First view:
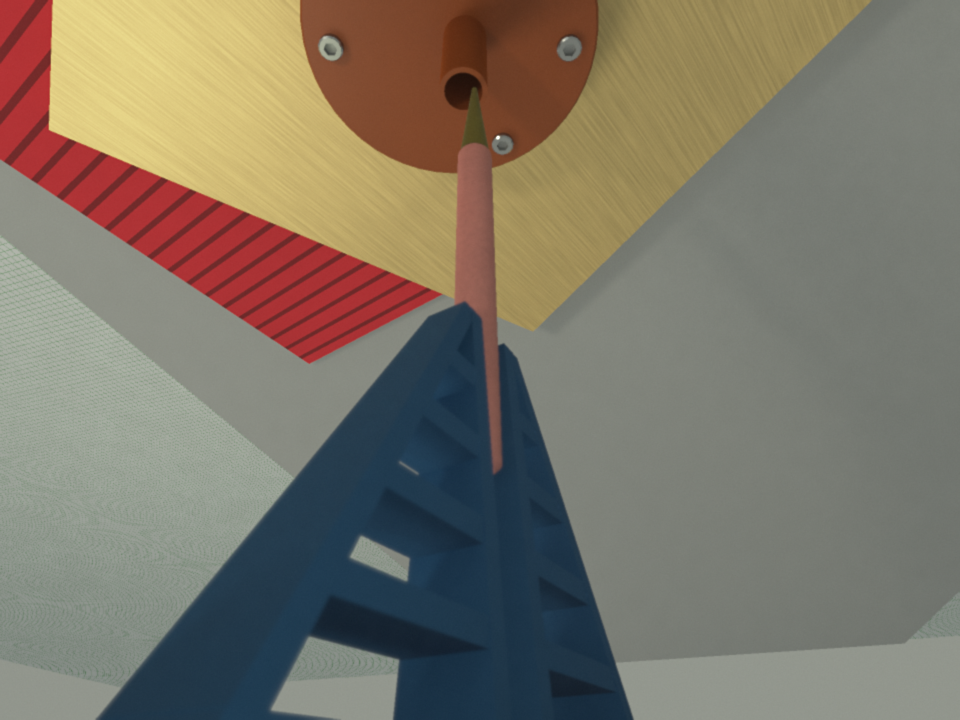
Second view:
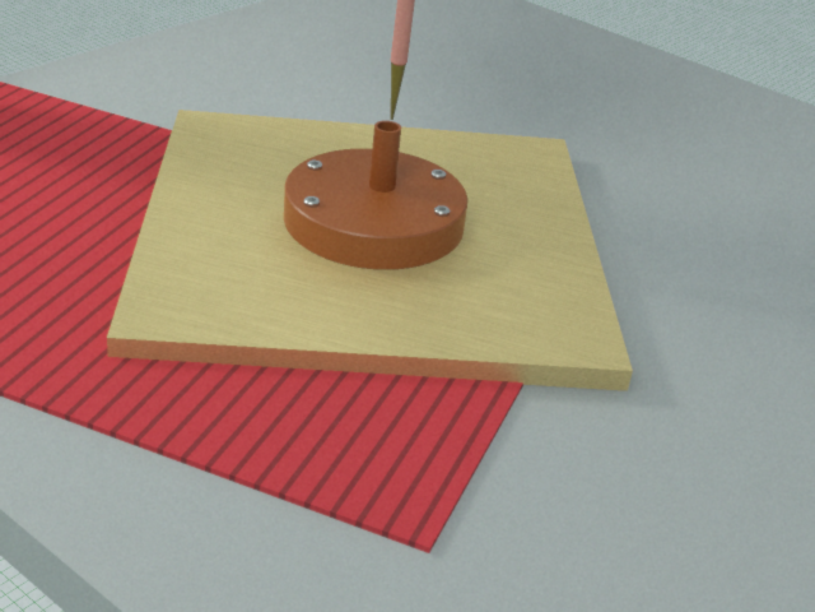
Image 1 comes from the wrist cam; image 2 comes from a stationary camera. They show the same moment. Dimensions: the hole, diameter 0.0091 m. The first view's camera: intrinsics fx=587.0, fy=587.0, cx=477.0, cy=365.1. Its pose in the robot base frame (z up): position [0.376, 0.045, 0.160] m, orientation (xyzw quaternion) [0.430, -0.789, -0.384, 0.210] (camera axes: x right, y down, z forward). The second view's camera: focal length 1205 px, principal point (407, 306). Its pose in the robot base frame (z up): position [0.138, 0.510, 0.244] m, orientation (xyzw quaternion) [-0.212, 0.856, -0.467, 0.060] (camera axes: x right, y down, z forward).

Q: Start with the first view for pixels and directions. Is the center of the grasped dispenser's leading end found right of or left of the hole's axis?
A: right
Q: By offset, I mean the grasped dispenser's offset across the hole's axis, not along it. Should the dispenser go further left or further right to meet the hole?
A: left
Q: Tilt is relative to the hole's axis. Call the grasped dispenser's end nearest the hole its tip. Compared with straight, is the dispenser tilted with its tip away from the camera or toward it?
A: It's tilted with its tip toward the camera.
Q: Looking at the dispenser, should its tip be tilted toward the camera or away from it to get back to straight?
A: away
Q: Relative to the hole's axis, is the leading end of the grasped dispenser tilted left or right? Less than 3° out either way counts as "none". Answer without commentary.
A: none
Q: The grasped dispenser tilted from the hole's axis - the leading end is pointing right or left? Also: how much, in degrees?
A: 0°
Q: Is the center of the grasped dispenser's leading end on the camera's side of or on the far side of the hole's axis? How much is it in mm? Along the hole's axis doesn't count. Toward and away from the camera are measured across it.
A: 2 mm to the camera's side
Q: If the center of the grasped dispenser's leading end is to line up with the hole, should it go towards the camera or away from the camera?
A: away
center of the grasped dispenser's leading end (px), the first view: (474, 89)
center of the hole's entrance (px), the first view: (463, 91)
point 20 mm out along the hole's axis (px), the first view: (462, 138)
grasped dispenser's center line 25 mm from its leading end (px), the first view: (474, 153)
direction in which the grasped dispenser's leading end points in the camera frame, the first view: [-0.01, -0.81, 0.59]
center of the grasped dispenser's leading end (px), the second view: (391, 119)
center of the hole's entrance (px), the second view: (387, 126)
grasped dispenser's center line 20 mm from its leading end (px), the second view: (397, 75)
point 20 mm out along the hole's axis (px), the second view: (392, 82)
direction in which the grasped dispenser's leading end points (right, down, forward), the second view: [-0.12, 0.81, 0.57]
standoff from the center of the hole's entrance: 2 mm
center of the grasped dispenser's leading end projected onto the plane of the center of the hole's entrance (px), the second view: (391, 124)
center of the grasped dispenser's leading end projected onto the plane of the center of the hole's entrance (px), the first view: (474, 85)
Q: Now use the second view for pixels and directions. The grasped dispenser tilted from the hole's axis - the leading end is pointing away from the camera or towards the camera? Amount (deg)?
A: 1° away
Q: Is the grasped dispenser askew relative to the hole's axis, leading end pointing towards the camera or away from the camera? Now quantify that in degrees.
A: 1° away
